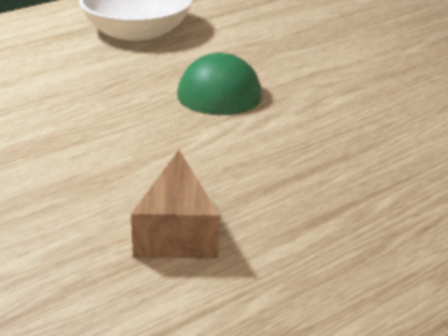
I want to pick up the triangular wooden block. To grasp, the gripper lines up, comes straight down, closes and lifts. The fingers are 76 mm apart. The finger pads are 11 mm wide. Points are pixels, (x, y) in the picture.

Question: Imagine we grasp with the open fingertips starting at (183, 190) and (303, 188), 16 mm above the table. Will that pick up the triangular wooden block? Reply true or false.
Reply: false
